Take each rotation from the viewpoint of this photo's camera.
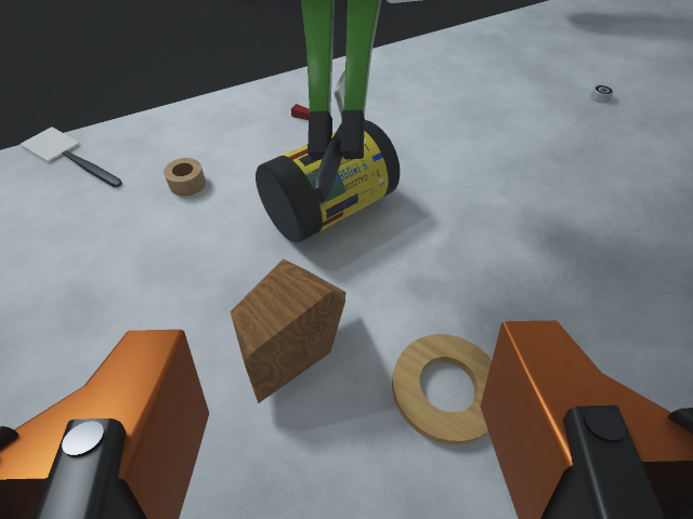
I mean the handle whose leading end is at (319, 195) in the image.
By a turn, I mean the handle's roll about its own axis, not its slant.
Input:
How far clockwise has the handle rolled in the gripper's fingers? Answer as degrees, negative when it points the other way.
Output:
-12.7
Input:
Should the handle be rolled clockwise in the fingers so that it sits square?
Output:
yes
